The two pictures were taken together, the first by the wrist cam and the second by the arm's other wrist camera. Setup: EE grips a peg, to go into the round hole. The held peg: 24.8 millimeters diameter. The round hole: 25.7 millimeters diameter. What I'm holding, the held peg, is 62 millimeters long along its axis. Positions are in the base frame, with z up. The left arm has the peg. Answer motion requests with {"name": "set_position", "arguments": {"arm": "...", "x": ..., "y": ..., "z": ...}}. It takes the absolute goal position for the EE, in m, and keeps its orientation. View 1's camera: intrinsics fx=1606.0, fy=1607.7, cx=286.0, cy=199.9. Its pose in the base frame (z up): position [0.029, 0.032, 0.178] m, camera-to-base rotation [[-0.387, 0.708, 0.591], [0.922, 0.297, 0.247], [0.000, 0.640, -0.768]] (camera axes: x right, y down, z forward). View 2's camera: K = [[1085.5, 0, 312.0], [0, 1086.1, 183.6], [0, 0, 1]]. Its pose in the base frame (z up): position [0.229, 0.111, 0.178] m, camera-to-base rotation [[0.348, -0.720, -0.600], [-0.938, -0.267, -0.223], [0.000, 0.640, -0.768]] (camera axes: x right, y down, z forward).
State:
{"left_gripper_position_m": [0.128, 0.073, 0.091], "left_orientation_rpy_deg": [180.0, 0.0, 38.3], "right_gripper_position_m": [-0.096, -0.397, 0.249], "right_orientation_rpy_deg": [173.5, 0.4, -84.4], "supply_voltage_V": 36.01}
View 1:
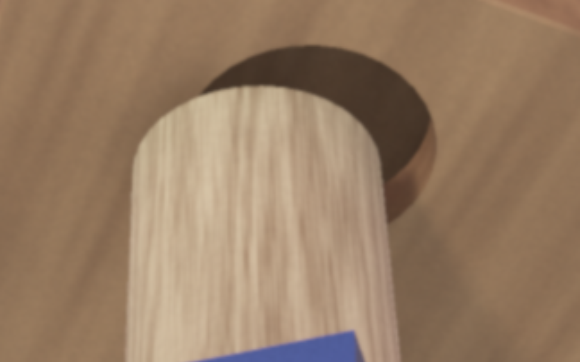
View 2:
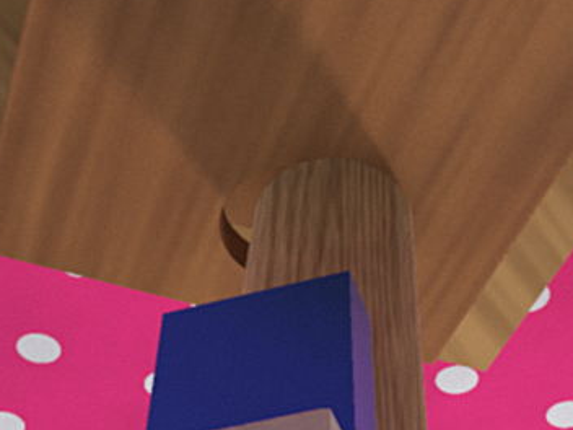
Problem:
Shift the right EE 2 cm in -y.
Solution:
{"name": "set_position", "arguments": {"arm": "right", "x": -0.096, "y": -0.417, "z": 0.249}}

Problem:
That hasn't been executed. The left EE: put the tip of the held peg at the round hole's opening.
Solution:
{"name": "set_position", "arguments": {"arm": "left", "x": 0.124, "y": 0.077, "z": 0.089}}
